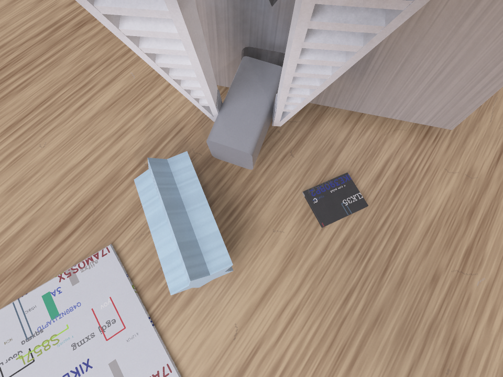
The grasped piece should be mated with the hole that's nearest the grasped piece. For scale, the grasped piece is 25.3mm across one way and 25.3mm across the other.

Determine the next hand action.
Tilt the grasped piece's back end 8° right and 9° toward the camera, pivoting on its tip. Then guide it straight in.
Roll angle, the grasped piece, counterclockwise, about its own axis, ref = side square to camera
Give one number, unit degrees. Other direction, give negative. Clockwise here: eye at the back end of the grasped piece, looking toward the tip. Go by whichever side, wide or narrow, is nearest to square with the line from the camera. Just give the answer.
13
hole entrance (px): x=264, y=69
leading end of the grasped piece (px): x=263, y=75
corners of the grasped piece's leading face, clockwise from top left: x=242, y=54, x=285, y=67, x=282, y=94, x=244, y=82
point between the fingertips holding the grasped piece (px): x=247, y=116
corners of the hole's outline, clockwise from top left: x=243, y=46, x=290, y=55, x=283, y=88, x=242, y=81
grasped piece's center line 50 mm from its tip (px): x=233, y=150
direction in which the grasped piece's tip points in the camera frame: [0.34, -0.91, 0.25]
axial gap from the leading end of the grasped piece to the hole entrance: 5.2 mm
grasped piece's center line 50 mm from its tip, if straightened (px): x=246, y=148
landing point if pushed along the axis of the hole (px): x=265, y=69
